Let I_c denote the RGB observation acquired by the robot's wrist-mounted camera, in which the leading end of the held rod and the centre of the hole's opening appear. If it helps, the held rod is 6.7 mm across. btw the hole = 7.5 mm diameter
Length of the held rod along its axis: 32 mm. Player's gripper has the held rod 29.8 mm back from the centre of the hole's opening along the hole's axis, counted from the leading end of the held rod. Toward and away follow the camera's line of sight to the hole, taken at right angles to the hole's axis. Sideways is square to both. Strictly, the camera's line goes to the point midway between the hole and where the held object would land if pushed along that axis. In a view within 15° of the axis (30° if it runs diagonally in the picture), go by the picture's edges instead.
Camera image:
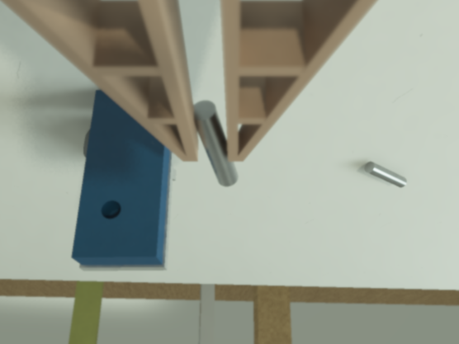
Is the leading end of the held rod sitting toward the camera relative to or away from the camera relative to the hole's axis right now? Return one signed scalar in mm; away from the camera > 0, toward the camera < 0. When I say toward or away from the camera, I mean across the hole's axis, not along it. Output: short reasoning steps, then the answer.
Tip at (227, 177), hole at (111, 209)
Gap along the axis ≈ 29.8 mm
Pushed straight in, it lands at (232, 212)
Its miss has a component of 53.6 px toward the camera
Scale that way ≈ 2.45 px/mm
Offset = 53.6 / 2.45 = 21.9 mm
Answer: -21.9

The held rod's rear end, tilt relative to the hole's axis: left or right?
left

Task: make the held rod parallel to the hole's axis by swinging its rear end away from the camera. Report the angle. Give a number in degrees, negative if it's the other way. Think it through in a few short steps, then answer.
Tip at (227, 177)
30 mm back along its center line: (204, 114)
If it were straight, that would be at (220, 126)
The difference has a component of 18.8 px away from the camera
At about 3.42 px/mm, that's 18.8 / 3.42 = 5.5 mm
Its rear end leans asin(5.5 / 30) = 11° that way, so its tip points toward the camera
Answer: -11

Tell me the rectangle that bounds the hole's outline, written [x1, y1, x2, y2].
[101, 200, 120, 218]

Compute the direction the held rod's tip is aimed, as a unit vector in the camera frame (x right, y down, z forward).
[0.18, 0.51, 0.84]

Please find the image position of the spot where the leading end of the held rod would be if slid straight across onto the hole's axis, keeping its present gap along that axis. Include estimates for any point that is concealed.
(83, 175)
